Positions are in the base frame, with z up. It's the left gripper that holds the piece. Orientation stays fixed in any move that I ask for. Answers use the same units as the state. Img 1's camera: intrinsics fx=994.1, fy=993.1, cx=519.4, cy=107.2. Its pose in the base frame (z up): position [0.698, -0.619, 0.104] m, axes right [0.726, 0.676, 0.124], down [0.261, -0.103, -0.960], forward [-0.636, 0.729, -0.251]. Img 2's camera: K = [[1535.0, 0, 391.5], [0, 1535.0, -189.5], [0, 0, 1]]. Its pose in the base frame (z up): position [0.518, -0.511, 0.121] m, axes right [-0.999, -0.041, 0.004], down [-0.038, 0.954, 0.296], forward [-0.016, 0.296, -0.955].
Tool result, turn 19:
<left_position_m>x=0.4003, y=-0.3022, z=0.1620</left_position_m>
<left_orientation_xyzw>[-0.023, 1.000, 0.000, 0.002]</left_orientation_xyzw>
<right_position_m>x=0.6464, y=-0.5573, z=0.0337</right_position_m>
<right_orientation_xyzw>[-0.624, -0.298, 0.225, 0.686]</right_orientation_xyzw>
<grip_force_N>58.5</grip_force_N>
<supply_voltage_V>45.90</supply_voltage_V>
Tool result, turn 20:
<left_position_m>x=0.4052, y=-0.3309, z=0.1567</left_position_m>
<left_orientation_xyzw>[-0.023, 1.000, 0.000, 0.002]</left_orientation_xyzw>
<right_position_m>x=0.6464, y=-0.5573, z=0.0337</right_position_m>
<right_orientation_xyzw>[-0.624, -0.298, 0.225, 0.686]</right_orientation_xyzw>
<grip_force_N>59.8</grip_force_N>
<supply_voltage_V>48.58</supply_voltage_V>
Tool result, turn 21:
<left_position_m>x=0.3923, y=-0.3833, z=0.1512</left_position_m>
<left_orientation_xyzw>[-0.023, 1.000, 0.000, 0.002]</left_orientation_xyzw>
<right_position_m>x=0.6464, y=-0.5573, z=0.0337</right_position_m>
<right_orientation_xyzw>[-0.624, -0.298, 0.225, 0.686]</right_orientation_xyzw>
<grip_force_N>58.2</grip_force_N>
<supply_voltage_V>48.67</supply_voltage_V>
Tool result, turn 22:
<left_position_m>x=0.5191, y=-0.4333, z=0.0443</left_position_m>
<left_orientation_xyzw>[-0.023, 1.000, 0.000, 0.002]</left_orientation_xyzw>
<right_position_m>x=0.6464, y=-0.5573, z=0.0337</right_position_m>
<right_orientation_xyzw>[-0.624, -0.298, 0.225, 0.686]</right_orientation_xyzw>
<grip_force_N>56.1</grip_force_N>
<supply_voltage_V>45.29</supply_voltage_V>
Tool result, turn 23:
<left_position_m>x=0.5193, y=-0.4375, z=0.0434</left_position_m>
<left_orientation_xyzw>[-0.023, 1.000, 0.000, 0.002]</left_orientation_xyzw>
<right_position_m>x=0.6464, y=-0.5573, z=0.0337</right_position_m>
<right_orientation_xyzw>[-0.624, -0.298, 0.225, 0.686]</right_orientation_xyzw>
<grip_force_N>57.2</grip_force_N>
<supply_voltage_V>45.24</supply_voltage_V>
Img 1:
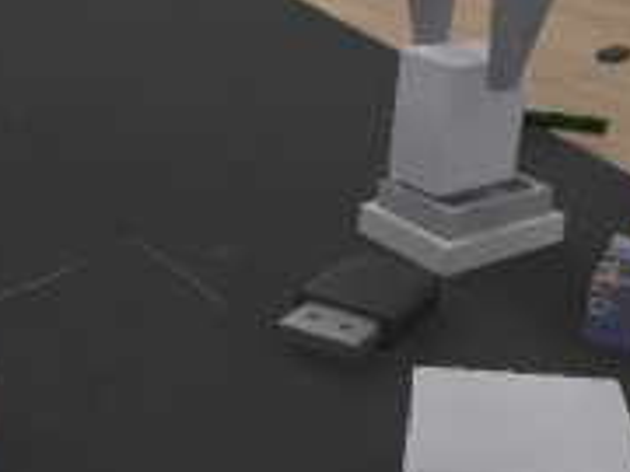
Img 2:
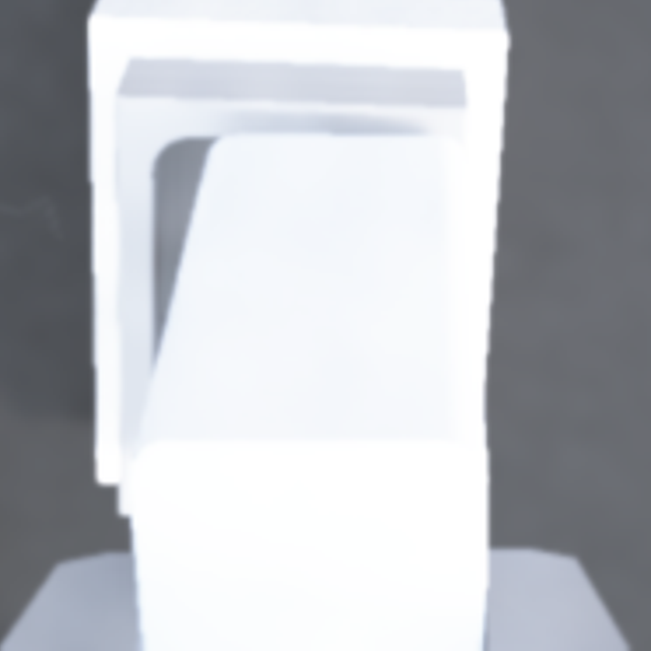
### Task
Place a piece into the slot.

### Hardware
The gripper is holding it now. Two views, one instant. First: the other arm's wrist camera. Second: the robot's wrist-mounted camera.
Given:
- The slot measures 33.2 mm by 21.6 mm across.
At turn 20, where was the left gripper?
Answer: x=0.4052, y=-0.3309, z=0.1567
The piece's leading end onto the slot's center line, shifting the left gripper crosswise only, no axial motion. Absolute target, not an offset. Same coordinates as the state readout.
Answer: x=0.5235, y=-0.4351, z=0.0434
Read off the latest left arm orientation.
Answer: [-0.023, 1.000, 0.000, 0.002]
